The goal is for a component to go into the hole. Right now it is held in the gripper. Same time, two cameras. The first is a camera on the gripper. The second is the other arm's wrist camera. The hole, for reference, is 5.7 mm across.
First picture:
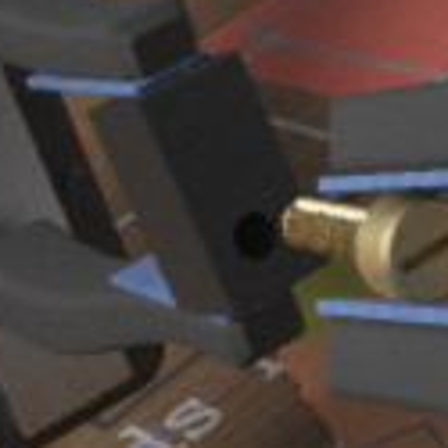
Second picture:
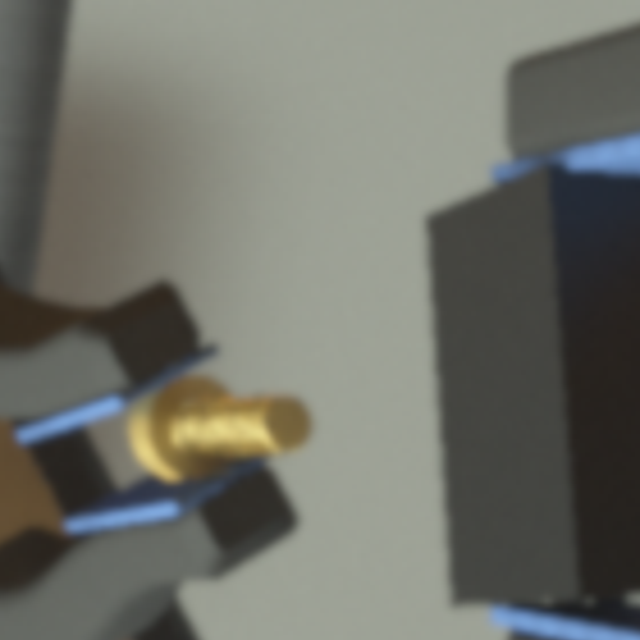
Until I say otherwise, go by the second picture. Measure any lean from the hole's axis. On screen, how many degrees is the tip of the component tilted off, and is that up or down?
7°, down
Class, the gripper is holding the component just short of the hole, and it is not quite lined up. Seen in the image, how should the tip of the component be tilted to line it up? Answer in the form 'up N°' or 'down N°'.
up 7°
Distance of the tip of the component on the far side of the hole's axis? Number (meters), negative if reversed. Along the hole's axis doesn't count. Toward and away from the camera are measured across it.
-0.0068
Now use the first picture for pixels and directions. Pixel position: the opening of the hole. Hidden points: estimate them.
(255, 236)
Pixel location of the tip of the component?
(304, 222)
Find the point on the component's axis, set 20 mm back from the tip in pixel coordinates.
(417, 247)
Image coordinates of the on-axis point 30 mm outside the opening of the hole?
(394, 236)
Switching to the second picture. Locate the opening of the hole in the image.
(508, 320)
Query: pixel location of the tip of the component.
(287, 424)
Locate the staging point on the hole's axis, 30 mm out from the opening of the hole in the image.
(323, 379)
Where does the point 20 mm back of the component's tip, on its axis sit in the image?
(185, 426)
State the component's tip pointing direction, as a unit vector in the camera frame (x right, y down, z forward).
[0.47, -0.02, -0.88]
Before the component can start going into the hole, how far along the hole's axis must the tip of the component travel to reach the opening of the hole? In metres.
0.0252 m
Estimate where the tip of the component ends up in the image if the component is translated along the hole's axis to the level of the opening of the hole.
(440, 381)
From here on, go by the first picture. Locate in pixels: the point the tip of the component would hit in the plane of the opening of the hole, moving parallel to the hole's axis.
(197, 225)
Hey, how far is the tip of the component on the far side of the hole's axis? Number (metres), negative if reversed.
-0.0073
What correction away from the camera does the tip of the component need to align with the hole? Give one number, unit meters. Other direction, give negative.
+0.0073
